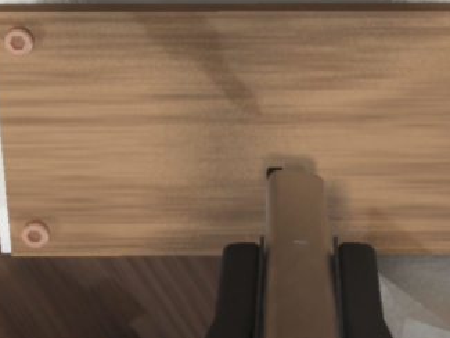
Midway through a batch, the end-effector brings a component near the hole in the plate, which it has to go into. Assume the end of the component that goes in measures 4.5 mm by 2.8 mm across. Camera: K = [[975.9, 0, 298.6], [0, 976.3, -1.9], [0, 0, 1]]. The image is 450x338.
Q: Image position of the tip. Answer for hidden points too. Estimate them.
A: (294,167)
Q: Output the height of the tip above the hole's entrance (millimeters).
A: 7
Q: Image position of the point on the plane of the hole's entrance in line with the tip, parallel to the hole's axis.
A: (294,151)
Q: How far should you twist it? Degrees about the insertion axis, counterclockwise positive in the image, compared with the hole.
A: +7
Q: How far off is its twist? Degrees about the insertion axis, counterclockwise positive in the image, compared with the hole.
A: -7
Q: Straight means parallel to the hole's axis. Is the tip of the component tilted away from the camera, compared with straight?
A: Yes
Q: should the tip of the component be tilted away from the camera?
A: no
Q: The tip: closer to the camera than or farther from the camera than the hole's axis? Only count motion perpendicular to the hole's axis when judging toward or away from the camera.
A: closer
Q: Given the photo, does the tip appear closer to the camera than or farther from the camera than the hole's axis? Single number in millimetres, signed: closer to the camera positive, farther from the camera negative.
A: +5
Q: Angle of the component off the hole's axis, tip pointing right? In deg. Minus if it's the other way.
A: 0
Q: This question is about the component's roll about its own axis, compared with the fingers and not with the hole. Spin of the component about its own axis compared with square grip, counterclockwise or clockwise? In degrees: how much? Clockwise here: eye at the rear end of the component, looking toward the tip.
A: 7° clockwise
